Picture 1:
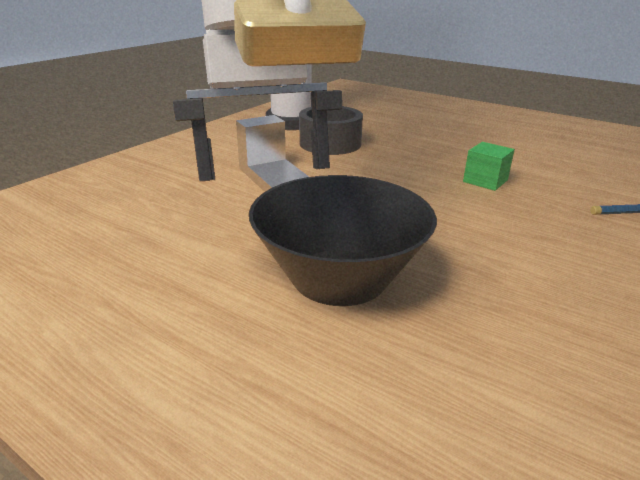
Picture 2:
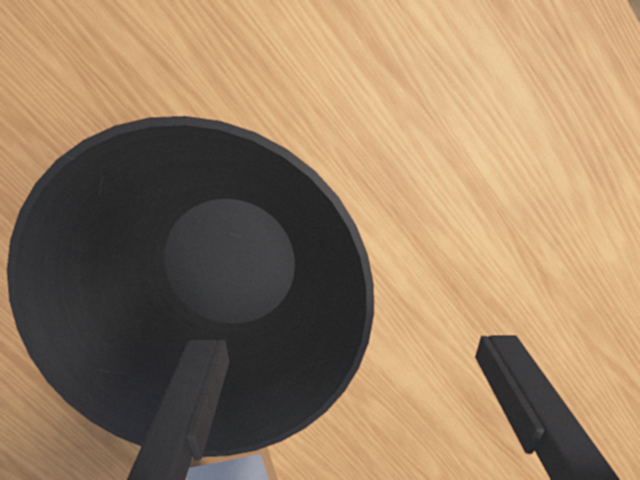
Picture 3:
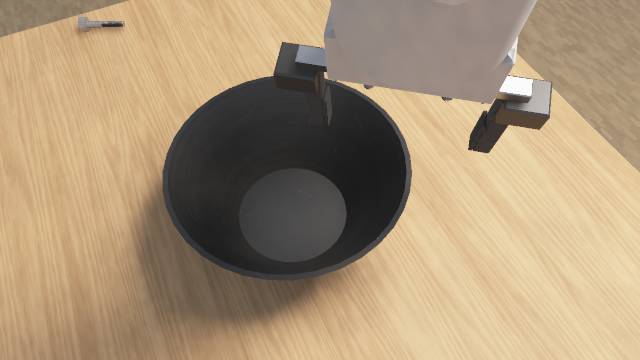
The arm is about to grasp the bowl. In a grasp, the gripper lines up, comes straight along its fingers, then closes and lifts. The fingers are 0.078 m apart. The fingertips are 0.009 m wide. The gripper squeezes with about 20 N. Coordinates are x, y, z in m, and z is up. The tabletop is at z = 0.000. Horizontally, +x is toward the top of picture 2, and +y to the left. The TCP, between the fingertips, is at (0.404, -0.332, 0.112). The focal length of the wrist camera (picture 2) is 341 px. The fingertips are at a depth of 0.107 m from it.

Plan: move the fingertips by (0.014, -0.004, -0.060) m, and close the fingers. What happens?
It swings in the fingers, since they grip too far from its center of mass.

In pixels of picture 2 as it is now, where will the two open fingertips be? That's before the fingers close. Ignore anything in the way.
(265, 255) and (430, 252)

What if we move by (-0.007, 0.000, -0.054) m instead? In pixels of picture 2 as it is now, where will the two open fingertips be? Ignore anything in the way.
(257, 300) and (423, 297)

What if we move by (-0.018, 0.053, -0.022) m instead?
(108, 360) and (309, 356)
